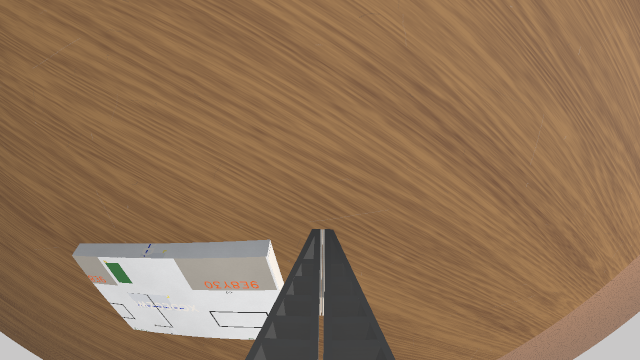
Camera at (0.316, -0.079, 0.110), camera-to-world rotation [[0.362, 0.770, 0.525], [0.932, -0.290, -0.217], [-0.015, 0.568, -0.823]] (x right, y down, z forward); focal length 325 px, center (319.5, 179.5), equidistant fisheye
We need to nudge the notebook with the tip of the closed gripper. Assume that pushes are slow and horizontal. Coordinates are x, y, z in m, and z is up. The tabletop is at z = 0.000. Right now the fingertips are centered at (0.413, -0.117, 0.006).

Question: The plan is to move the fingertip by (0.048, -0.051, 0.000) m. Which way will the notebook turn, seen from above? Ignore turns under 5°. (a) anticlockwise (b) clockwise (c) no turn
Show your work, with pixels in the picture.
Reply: The push goes from (322, 239) to (271, 311).
In the picture, it goes mostly down.
The center of mass is at (183, 296).
The push's line passes right of the center of mass.
Pushing down, right of the center of mass, turns it clockwise.
Answer: b
